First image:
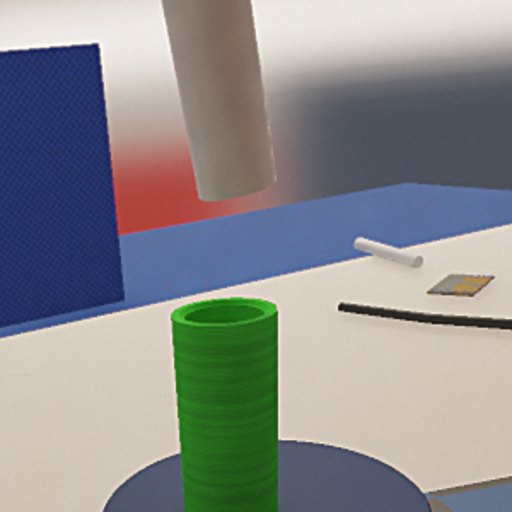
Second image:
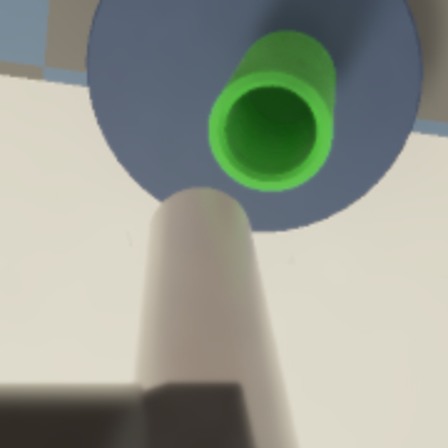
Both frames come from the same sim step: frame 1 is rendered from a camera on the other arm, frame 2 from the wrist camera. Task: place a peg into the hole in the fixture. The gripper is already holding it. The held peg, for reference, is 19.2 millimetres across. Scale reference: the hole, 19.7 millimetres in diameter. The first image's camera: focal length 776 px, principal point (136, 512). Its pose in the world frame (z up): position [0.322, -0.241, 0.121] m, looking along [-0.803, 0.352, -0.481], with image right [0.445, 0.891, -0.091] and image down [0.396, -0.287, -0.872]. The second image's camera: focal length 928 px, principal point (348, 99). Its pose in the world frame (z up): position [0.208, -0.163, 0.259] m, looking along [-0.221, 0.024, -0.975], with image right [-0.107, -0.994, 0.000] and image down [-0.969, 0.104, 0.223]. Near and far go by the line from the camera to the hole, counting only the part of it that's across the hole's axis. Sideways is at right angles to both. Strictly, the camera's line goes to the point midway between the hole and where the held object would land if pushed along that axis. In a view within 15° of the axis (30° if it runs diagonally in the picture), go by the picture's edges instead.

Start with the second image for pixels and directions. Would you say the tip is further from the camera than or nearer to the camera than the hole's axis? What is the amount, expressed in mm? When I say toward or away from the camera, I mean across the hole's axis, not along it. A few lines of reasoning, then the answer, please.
The second image: tip at (199, 237), hole at (270, 132)
The first image: tip at (237, 187), hole at (223, 310)
Let g be the gap along the axis, d the offset away from the second image's camera, and s the offset to the right in the second image
s ≈ -5.7 mm
In the second image it looks 22.6 mm out along the axis: 0.27 g + 0.96 d + 0.05 s = 22.6
In the first image it looks 29.1 mm out along the axis: 0.97 g + 0.25 d - 0.02 s = 29.1
Solving: g = 25.6 mm, d = 16.6 mm
So: 16.6 mm further
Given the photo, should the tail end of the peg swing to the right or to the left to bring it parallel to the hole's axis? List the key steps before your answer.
Tip at (199, 237)
50 mm back along its center line: (206, 361)
If it were straight, that would be at (141, 374)
The difference has a component of 57.0 px to the right
At about 7.48 px/mm, that's 57.0 / 7.48 = 7.6 mm
Its tail end leans asin(7.6 / 50) = 9° that way, so its tip points to the left
So: Left
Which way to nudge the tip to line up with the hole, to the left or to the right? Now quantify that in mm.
5.7 mm right
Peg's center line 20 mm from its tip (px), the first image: (222, 99)
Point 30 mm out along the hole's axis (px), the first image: (218, 178)
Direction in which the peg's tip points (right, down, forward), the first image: [0.24, 0.80, 0.54]
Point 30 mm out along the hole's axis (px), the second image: (256, 175)
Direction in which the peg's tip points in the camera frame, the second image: [-0.17, -0.19, 0.97]
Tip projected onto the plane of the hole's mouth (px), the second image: (218, 193)
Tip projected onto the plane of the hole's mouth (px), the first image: (240, 292)
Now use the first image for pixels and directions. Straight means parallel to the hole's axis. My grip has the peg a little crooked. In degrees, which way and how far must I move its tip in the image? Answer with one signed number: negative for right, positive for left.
8°
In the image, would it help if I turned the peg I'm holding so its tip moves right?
No
